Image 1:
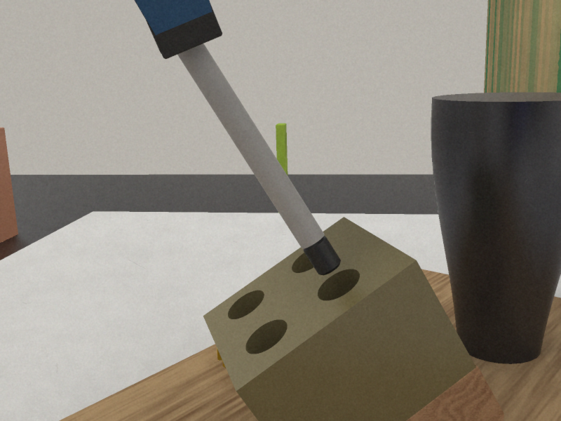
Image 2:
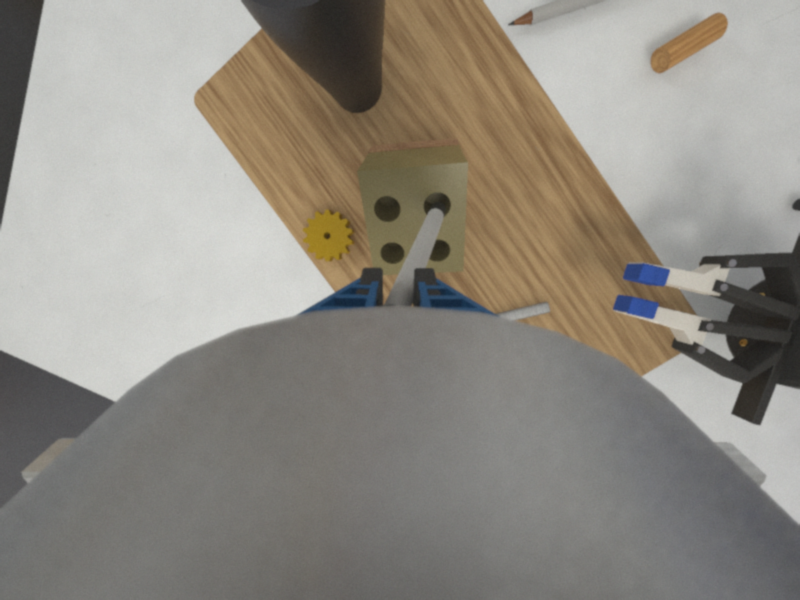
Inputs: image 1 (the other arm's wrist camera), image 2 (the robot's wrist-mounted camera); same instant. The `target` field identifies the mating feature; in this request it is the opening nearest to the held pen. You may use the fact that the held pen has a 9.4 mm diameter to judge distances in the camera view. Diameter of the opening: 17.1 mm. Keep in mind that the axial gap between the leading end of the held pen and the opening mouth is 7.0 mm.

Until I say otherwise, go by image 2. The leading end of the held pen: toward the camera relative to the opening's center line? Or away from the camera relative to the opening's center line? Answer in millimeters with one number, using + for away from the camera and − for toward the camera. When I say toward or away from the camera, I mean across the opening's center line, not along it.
-0.5
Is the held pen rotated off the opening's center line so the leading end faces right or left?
Right
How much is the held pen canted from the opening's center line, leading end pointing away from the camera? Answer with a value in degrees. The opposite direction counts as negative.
2
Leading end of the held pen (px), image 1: (330, 269)
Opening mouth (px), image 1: (338, 284)
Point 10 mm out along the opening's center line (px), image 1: (325, 263)
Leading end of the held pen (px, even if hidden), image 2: (438, 209)
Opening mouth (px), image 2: (437, 206)
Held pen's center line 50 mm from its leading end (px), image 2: (423, 246)
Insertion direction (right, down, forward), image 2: [0.05, -0.60, 0.80]
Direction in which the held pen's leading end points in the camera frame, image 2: [0.25, -0.59, 0.77]
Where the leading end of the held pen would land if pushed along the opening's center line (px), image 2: (438, 205)
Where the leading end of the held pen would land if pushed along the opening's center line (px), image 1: (340, 284)
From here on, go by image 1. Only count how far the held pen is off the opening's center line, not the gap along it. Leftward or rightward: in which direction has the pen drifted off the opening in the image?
Rightward
